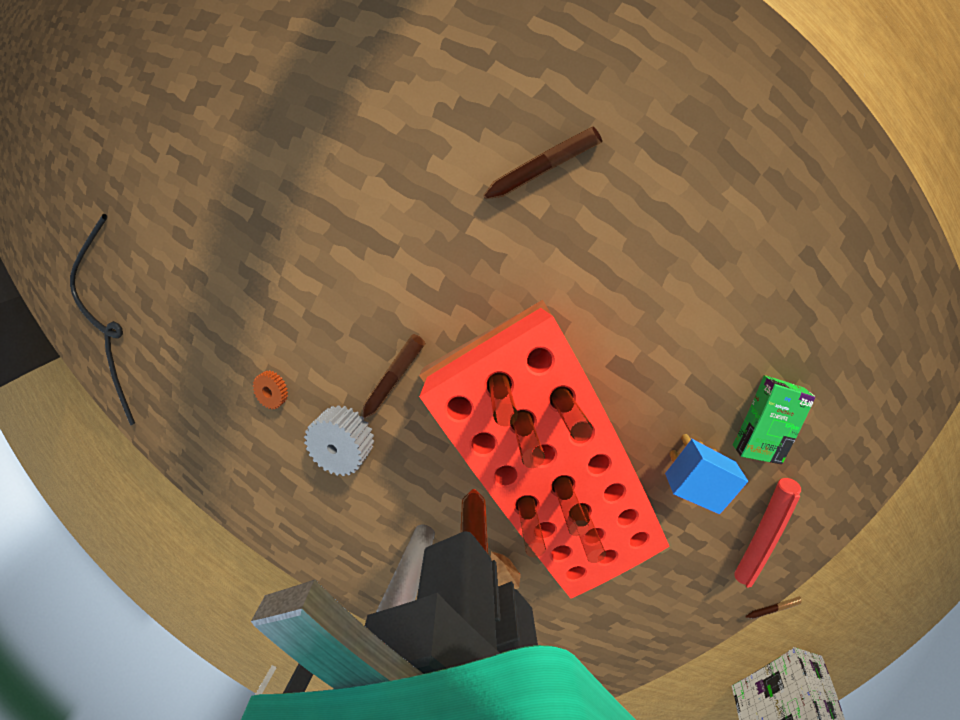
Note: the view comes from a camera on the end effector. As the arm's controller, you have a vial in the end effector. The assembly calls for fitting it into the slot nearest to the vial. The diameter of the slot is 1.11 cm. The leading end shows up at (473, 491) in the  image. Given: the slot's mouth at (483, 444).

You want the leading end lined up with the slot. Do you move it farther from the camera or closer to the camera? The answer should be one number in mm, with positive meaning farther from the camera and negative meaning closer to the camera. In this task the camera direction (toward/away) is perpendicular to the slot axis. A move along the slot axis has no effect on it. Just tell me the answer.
-2.6
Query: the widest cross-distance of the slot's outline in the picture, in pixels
24
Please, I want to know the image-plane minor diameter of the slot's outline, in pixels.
22
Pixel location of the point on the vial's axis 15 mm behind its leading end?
(473, 514)
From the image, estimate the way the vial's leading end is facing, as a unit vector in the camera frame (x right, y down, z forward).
[0.00, -0.26, 0.97]
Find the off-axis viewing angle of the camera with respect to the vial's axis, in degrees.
33.2
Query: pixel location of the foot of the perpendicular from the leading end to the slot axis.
(486, 485)
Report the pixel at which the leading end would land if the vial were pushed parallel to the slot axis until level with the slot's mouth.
(473, 449)
